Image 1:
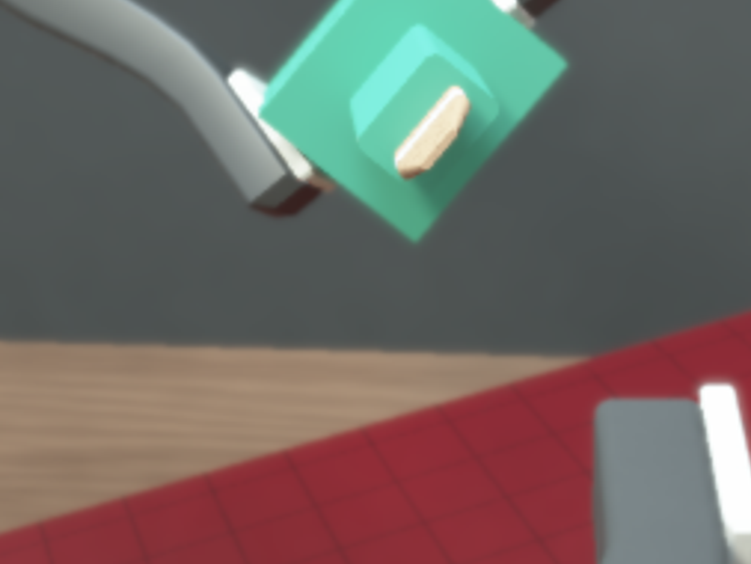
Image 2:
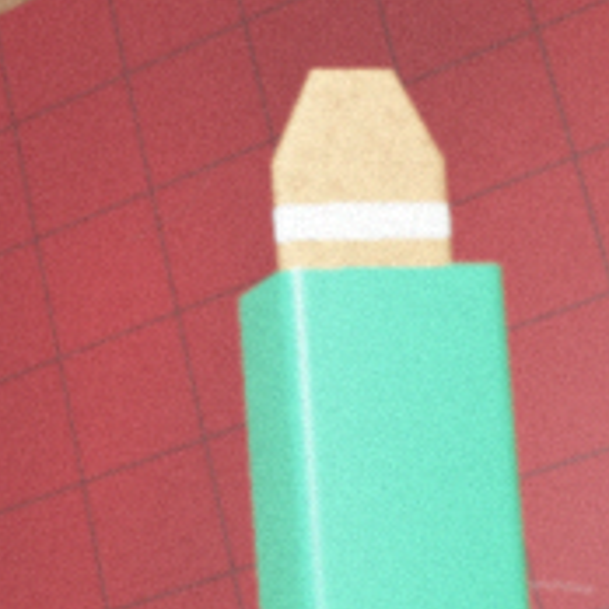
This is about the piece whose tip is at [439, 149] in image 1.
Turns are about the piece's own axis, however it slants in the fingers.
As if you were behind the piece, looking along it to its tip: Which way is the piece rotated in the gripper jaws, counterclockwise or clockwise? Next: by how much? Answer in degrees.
10 deg clockwise
